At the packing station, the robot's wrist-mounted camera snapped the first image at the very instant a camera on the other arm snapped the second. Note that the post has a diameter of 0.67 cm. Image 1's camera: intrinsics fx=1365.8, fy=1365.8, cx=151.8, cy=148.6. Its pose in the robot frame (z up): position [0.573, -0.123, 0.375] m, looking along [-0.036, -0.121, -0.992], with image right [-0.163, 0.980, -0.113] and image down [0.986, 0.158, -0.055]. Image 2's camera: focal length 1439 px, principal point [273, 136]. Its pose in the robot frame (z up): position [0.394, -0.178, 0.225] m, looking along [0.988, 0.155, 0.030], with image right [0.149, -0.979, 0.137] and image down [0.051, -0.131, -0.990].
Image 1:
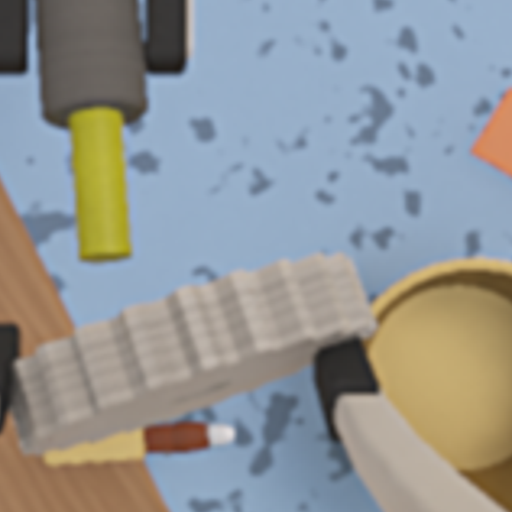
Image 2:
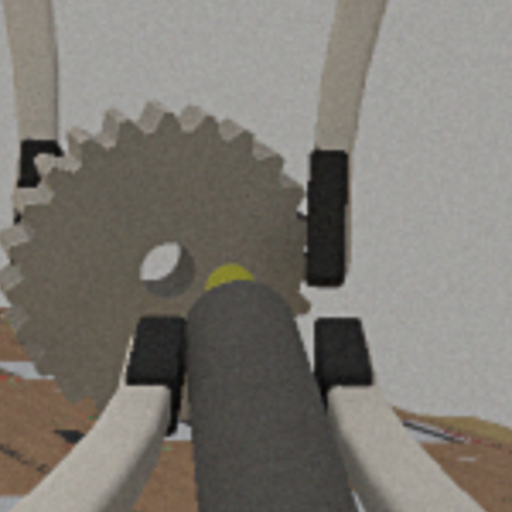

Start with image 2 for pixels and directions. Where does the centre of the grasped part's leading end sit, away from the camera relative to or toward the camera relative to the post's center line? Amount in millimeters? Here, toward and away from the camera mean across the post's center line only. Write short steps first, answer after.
Image 2: leading end at [168, 271], post at [230, 288]
Image 1: leading end at [177, 322], post at [105, 257]
Let g be the gap along the axis, d the offset away from image 2's camera, and s the offset to the right in image 2
s ≈ -7.9 mm
In image 2 it looks 4.0 mm out along the axis: 0.3 g - 0.95 d - 0.07 s = 4.0
In image 1 it looks 8.4 mm out along the axis: 0.98 g + 0.2 d - 0.03 s = 8.4
Solving: g = 8.5 mm, d = -0.9 mm
Final answer: toward, 0.9 mm
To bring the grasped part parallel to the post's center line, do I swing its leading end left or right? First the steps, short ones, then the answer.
Leading end at [168, 271]
10 mm back along its center line: [150, 251]
If it were straight, that would be at [167, 251]
The difference has a component of 16.7 px left
At about 7.01 px/mm, that's 16.7 / 7.01 = 2.4 mm
Its rear end leans asin(2.4 / 10) = 14° that way, so its leading end points right
Final answer: left
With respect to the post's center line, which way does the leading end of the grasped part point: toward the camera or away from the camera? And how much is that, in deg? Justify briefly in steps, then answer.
Leading end at [168, 271]
10 mm back along its center line: [150, 251]
If it were straight, that would be at [167, 251]
The difference has a component of 3.1 px toward the camera
At about 6.74 px/mm, that's 3.1 / 6.74 = 0.5 mm
Its rear end leans asin(0.5 / 10) = 3° that way, so its leading end points away from the camera
Final answer: away, 3°
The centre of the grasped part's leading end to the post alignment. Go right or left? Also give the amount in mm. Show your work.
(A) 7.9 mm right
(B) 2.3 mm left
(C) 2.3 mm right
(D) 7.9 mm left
Leading end at [168, 271], post at [230, 288]
Gap along the axis ≈ 8.5 mm
Pushed straight on, it lands at [169, 290]
Its miss has a component of 60.5 px left
Scale that way ≈ 7.65 px/mm
Offset = 60.5 / 7.65 = 7.9 mm
Final answer: A
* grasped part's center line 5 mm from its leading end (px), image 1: [190, 361]
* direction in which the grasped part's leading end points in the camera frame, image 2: [0.33, 0.20, -0.92]
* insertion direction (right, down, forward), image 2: [0.09, 0.19, -0.98]
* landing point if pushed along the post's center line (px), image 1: [171, 252]
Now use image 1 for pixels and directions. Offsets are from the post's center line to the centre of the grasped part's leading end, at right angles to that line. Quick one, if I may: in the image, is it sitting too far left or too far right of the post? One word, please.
right
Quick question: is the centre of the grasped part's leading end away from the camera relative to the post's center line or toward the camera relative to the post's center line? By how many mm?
away, 0.2 mm
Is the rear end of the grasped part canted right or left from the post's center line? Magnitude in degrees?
right, 14°
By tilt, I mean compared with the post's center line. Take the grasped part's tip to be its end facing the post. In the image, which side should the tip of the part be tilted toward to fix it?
Right
